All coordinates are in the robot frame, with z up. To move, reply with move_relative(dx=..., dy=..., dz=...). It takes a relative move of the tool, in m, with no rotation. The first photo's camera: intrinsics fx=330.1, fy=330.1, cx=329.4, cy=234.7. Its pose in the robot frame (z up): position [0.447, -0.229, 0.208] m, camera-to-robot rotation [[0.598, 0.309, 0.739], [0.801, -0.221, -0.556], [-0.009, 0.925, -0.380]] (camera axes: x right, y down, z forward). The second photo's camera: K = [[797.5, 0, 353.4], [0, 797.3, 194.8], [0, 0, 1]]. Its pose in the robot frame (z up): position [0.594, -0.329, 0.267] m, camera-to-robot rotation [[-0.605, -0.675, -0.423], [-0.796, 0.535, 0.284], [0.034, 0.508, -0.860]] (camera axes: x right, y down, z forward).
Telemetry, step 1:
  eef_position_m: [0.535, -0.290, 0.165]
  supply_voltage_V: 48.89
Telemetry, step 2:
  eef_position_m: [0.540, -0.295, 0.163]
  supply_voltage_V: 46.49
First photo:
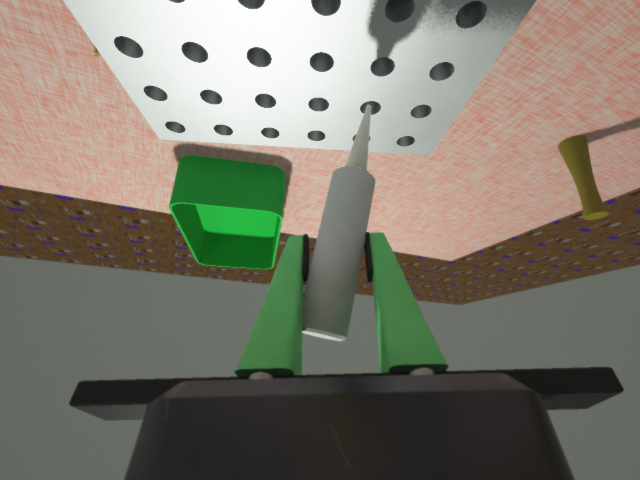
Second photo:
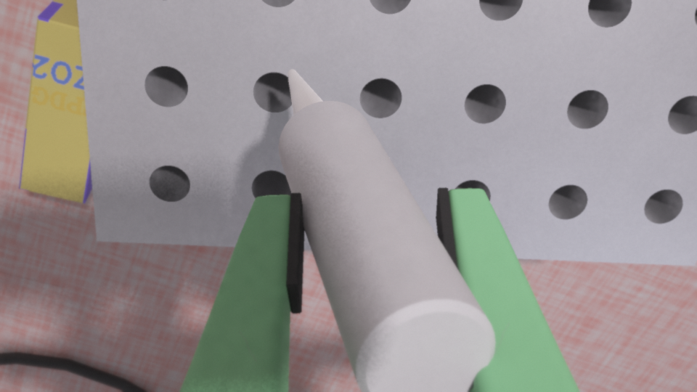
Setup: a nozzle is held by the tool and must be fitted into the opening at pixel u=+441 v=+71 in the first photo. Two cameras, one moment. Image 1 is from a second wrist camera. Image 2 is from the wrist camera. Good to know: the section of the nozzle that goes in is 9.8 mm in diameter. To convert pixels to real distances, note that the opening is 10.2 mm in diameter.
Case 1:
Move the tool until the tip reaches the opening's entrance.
move_relative(dx=0.012, dy=0.029, dz=-0.012)
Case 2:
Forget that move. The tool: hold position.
move_relative(dx=0.000, dy=0.000, dz=0.000)
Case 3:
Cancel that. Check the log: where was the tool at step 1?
[0.535, -0.290, 0.165]
